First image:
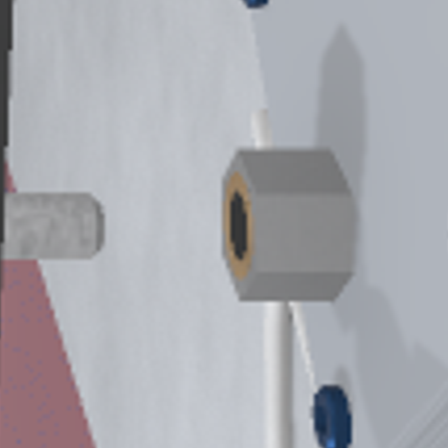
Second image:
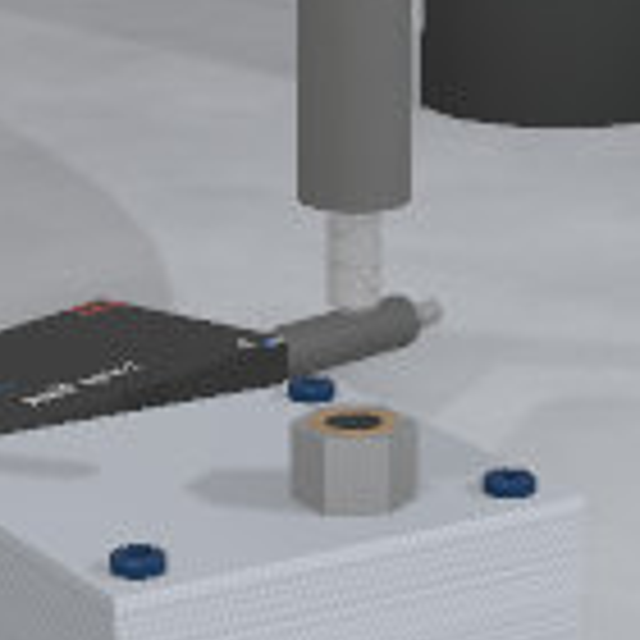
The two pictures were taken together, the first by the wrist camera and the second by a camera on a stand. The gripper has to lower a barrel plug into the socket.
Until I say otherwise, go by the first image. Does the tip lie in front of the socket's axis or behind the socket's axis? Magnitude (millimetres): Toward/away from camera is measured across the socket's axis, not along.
behind, 0.1 mm
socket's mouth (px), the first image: x=238, y=225
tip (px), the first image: x=100, y=225
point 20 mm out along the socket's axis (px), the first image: x=4, y=225
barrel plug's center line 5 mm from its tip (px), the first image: x=41, y=225
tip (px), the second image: x=354, y=308
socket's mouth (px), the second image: x=353, y=422
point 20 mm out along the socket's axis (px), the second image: x=353, y=227
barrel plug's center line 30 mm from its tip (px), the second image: x=354, y=3
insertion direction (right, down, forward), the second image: [-0.02, 0.93, 0.36]
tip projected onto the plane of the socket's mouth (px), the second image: x=353, y=422
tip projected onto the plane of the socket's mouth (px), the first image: x=238, y=225
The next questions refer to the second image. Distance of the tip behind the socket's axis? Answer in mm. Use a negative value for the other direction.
-0.1
